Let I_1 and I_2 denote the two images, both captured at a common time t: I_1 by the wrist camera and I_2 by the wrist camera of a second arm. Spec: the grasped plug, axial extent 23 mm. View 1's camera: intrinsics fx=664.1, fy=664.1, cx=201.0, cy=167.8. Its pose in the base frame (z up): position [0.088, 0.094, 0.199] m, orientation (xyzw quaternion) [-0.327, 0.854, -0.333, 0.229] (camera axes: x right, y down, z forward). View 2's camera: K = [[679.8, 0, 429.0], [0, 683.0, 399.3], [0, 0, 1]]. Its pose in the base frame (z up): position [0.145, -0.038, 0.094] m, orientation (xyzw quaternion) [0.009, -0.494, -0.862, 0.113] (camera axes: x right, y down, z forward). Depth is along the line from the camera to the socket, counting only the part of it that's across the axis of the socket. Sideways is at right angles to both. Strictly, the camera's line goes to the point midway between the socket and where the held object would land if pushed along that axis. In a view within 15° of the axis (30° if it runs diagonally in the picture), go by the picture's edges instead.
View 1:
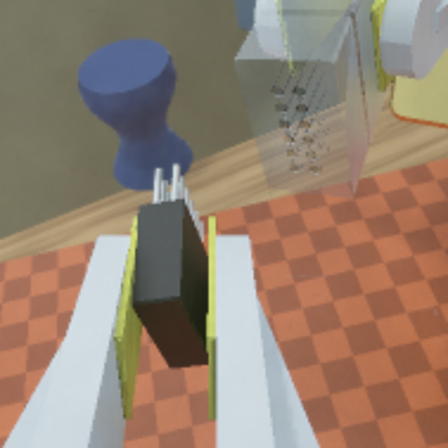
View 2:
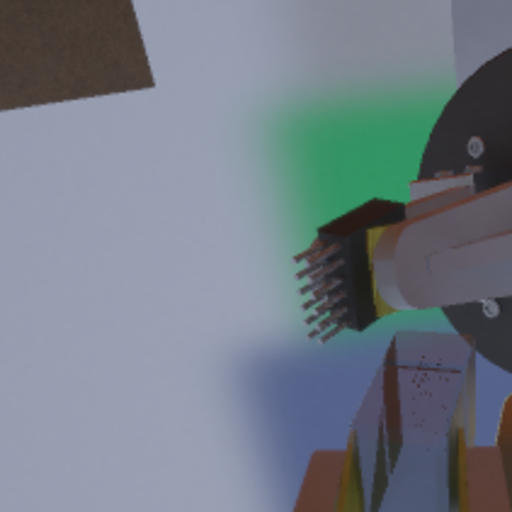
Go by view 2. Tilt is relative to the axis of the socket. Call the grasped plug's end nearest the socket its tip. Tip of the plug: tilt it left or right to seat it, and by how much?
Right by 18°
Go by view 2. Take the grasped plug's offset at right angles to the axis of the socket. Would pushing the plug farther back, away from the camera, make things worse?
No
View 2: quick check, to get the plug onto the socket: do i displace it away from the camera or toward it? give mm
away from the camera, 3 mm
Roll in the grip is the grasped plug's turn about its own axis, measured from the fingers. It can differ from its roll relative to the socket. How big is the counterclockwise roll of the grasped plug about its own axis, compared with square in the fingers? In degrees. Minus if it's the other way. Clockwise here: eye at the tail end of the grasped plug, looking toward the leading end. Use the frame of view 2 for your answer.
14
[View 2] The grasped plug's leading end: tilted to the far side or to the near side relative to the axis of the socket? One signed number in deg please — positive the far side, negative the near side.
12
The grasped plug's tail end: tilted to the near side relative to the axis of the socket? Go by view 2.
Yes
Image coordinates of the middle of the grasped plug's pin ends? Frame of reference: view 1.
(180, 198)
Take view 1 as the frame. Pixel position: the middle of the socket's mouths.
(296, 132)
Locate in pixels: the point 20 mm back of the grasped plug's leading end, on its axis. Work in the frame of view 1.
(175, 318)
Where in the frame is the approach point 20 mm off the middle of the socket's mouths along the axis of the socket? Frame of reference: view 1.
(241, 265)
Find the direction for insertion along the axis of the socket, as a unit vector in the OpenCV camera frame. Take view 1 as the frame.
[0.37, -0.71, 0.59]
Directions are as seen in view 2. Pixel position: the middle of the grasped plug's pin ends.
(307, 302)
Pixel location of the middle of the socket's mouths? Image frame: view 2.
(436, 395)
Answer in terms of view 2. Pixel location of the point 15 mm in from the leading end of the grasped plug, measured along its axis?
(368, 263)
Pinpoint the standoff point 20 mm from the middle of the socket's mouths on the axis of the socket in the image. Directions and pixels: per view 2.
(458, 331)
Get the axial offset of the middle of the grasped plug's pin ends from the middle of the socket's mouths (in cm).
0.2 cm
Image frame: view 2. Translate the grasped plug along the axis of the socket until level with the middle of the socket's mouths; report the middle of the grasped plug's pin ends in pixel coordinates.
(303, 308)
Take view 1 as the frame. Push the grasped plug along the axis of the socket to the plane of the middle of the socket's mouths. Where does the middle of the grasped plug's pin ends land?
(185, 189)
